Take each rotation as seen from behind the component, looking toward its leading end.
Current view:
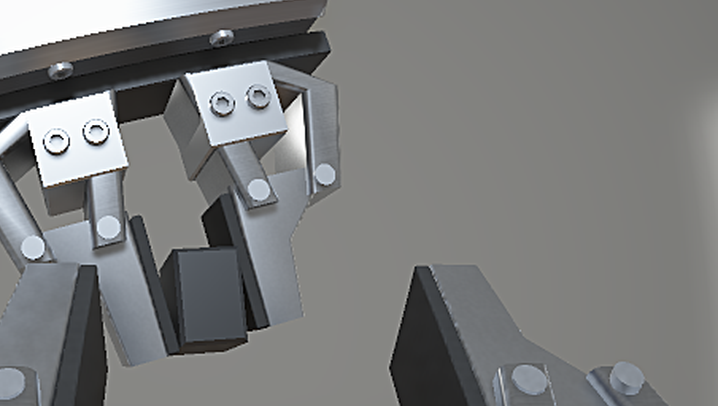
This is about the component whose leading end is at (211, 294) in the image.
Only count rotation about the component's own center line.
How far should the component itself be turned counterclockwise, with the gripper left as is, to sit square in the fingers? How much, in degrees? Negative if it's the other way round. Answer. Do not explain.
-12

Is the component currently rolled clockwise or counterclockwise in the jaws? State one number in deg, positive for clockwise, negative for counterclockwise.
-12

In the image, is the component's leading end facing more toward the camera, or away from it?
Toward
